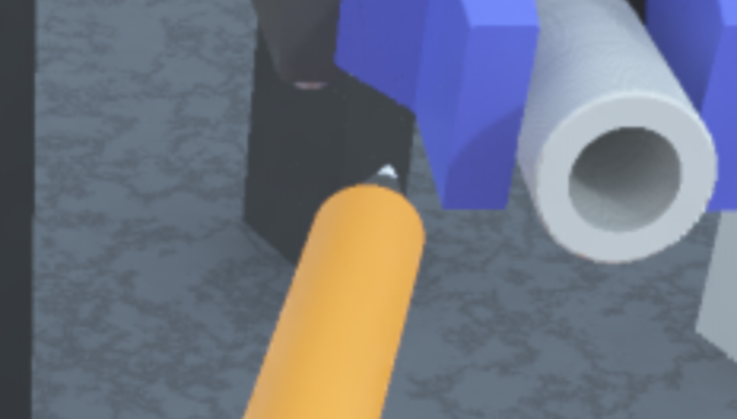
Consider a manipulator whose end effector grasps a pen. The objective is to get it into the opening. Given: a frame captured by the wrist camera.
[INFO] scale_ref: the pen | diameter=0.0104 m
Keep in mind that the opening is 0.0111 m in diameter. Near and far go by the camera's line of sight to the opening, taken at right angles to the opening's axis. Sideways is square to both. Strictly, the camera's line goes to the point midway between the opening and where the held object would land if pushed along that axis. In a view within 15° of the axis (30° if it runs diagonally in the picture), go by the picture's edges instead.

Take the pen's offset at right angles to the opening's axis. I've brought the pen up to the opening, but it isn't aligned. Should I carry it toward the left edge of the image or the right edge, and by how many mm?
The right edge, 21.1 mm
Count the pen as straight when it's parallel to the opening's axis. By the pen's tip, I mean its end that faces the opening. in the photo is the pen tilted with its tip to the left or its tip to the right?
right
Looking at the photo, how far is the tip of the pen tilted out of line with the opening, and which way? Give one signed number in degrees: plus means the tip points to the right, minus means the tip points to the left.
11°
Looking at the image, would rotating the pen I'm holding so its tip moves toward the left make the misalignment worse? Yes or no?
No
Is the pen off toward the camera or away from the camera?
toward the camera
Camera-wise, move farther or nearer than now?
Farther
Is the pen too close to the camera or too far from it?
Too close
